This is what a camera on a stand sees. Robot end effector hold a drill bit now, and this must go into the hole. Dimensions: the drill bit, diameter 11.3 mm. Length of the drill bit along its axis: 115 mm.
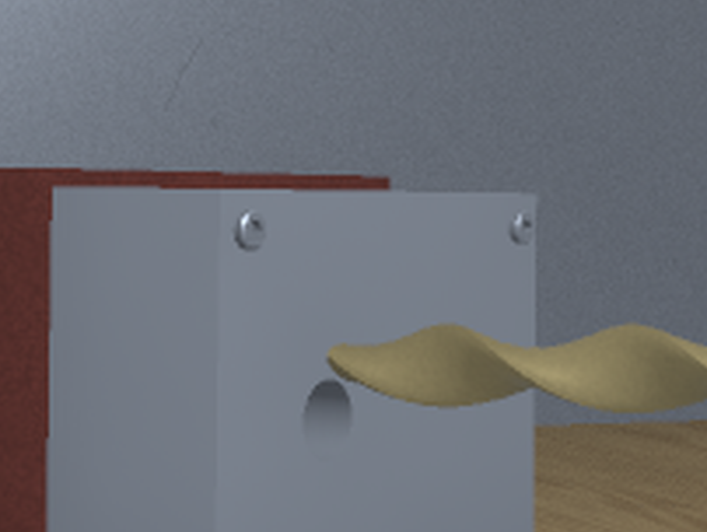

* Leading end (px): [351, 363]
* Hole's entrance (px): [327, 419]
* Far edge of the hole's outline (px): [351, 421]
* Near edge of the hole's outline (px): [302, 418]
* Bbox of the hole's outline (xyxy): [302, 379, 351, 460]
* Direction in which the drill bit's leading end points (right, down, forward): [-0.80, 0.05, 0.60]
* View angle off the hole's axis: 53 deg
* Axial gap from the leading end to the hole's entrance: 7 mm
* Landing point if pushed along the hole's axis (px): [308, 360]
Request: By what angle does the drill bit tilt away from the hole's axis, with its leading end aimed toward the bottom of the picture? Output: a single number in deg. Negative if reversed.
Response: 2
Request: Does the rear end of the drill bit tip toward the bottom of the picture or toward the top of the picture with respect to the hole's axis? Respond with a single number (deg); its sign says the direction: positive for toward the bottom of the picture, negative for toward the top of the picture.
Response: -2
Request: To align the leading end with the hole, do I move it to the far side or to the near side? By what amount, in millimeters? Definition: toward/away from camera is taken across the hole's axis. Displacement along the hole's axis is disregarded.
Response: 6 mm to the far side
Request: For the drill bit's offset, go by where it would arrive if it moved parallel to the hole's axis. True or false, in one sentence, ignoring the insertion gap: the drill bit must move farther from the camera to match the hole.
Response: True, it must move farther from the camera.
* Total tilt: 2 deg
